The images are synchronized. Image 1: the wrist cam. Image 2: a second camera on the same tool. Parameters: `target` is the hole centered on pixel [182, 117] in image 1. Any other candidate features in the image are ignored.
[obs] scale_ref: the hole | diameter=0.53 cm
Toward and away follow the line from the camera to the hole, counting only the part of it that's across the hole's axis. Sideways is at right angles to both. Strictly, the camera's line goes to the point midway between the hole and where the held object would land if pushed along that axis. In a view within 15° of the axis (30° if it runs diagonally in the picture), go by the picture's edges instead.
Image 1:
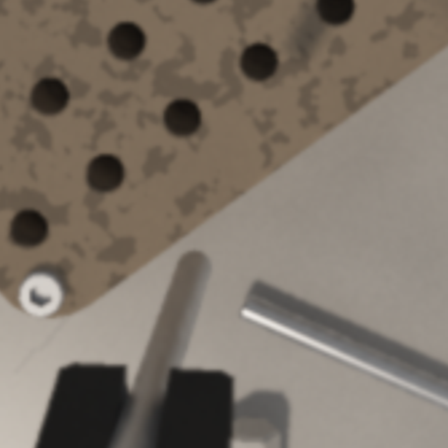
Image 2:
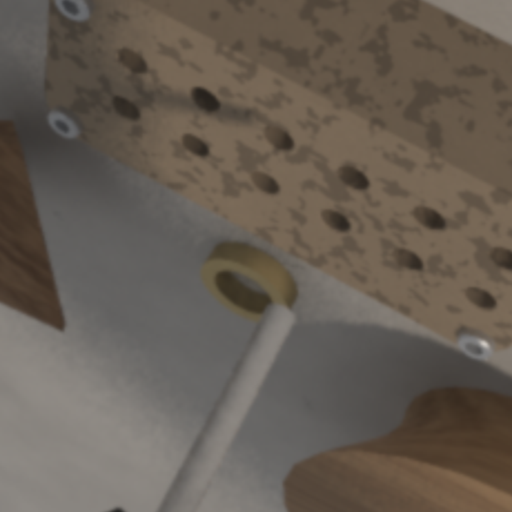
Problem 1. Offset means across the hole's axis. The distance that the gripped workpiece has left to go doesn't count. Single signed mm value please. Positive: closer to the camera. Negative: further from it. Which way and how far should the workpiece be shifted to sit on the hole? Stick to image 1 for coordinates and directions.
7.0

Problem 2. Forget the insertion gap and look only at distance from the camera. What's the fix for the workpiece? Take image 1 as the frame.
Move it toward the camera.

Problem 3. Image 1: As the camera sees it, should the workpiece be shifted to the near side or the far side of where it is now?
the near side

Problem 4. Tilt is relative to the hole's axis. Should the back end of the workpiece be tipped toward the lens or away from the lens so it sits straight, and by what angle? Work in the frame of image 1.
Toward the lens, 3°

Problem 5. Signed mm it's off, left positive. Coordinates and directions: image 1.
-9.2 mm
